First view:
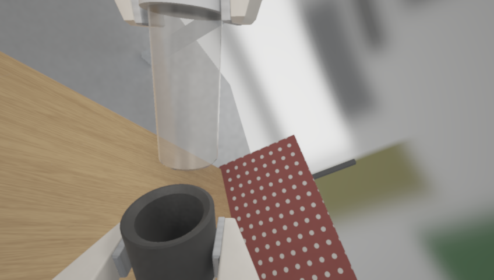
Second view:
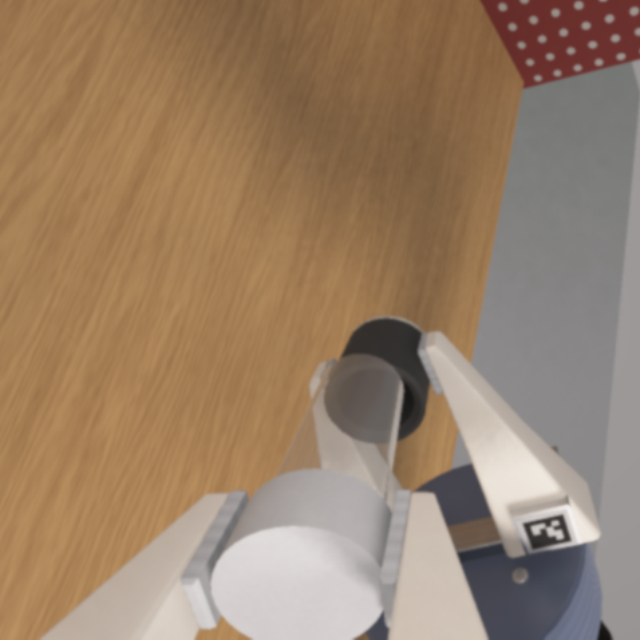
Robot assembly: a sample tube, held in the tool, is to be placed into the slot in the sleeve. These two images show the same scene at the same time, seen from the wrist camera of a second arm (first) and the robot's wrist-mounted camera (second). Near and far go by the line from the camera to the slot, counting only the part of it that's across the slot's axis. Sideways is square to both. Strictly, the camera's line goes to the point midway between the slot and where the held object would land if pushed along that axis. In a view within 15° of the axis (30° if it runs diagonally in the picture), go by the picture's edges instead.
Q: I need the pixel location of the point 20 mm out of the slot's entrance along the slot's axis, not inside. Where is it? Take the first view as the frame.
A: (157, 143)

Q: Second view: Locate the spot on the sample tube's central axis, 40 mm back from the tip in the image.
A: (318, 535)

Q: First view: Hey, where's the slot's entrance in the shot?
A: (169, 209)

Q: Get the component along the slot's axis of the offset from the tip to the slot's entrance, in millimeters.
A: 9.9 mm

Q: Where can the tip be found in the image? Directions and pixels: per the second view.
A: (363, 388)

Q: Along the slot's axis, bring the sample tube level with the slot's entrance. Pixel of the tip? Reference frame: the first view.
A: (192, 185)

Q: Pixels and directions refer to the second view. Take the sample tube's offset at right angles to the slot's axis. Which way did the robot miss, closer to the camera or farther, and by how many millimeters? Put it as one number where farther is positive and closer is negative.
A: -11.1 mm

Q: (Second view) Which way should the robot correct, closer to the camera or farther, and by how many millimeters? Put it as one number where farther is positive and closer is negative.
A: +11.1 mm

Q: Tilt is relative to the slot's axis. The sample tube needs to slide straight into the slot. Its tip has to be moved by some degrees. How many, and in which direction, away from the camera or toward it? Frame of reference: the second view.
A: 5 degrees, toward the camera.

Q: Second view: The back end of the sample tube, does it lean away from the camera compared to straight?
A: No

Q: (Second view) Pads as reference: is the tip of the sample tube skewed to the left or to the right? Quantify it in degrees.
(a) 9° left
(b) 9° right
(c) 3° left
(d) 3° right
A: c

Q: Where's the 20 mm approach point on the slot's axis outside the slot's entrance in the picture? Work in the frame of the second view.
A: (356, 464)

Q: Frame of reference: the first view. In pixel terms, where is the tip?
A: (189, 158)

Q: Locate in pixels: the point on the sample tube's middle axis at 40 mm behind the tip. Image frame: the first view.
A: (186, 7)

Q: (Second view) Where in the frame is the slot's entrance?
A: (375, 405)

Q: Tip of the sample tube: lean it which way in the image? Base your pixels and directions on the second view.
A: Right

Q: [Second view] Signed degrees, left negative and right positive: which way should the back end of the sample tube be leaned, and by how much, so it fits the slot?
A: -2°

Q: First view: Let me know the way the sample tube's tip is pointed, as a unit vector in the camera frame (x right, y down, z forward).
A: [-0.08, 0.93, 0.36]

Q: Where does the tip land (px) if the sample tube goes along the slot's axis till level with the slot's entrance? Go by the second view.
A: (371, 363)

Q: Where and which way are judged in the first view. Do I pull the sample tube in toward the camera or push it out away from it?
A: Pull it in toward the camera, 9.0 mm.

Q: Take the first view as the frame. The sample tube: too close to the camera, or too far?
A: Too far

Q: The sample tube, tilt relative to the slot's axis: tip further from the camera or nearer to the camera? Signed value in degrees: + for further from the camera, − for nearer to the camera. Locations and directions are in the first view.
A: -1
